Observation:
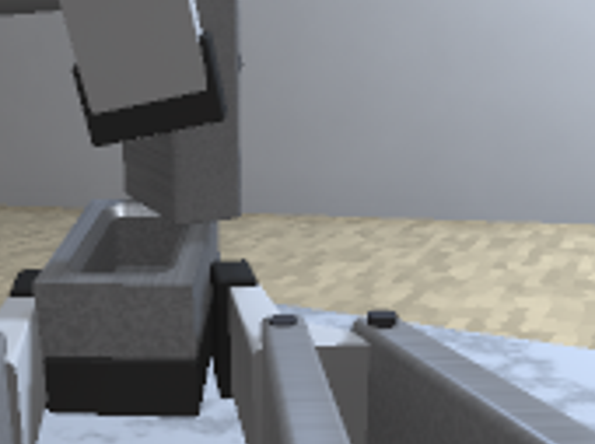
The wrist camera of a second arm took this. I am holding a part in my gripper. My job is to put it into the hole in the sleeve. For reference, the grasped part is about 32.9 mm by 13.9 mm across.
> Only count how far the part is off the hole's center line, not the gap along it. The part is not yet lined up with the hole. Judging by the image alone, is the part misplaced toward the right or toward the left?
Toward the right

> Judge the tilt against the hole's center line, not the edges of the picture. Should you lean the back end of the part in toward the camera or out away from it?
toward

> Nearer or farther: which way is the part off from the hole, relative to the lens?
Farther

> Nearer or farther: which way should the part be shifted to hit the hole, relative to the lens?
Nearer
